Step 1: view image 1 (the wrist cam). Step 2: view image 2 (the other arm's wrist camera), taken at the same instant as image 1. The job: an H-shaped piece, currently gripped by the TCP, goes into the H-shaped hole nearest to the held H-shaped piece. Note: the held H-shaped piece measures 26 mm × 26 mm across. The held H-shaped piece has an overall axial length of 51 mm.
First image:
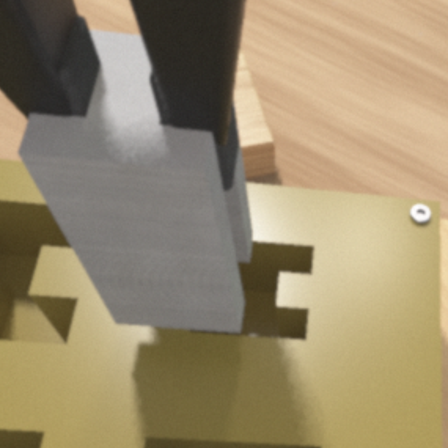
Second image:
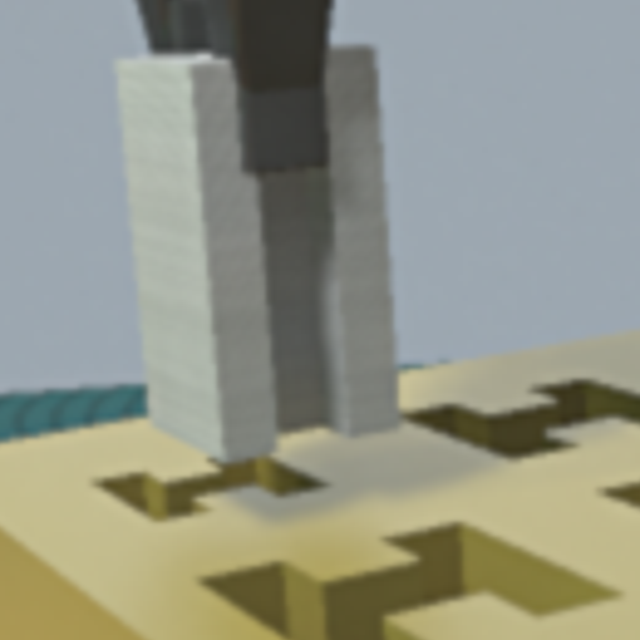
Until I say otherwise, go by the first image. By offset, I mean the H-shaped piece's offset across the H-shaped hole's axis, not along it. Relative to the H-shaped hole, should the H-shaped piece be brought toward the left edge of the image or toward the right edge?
It should be brought toward the right edge.
